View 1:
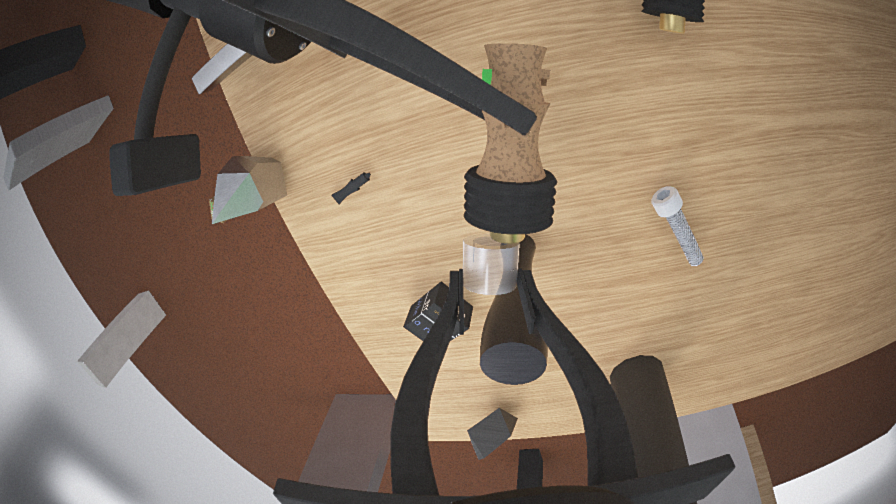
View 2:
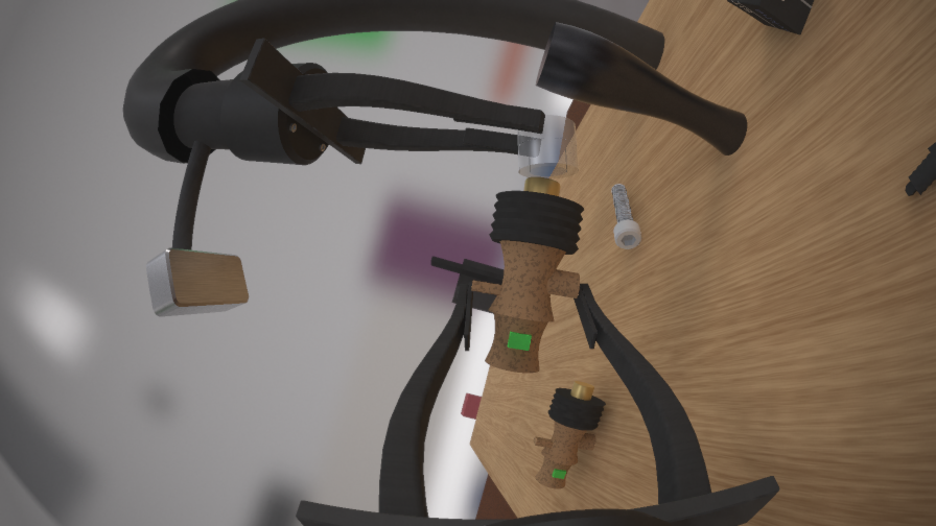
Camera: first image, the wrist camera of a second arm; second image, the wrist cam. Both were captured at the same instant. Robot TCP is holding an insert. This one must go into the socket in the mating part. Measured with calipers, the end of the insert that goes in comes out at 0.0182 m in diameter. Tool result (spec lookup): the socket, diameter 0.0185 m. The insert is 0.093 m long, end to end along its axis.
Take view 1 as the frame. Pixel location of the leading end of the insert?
(507, 236)
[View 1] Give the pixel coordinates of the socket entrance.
(491, 241)
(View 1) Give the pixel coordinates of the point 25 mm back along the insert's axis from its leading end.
(510, 189)
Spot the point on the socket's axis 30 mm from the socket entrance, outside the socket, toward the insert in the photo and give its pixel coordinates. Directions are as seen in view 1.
(493, 183)
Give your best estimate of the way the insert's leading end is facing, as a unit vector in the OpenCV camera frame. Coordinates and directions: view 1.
[0.00, 0.88, 0.47]
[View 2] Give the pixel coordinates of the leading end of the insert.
(543, 182)
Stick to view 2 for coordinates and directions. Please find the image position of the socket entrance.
(548, 171)
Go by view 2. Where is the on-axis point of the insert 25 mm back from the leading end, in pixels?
(535, 230)
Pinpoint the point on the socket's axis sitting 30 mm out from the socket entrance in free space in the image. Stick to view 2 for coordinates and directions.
(550, 232)
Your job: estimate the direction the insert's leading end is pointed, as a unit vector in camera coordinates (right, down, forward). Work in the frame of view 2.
[0.17, -0.99, 0.02]
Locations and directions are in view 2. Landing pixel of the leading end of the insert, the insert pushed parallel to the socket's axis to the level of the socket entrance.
(542, 175)
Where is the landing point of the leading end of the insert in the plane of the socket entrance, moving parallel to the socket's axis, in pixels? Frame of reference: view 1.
(506, 242)
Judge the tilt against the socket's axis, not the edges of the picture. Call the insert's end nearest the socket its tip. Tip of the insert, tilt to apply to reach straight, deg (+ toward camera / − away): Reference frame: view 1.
9.9°
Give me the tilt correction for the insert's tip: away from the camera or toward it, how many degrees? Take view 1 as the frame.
Toward the camera, 9.9°
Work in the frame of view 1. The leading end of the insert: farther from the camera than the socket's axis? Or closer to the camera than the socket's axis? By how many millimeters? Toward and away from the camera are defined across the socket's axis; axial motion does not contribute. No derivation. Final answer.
1.3 mm closer
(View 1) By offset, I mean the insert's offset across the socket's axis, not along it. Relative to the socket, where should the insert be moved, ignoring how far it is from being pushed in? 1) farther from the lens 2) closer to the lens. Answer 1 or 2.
1
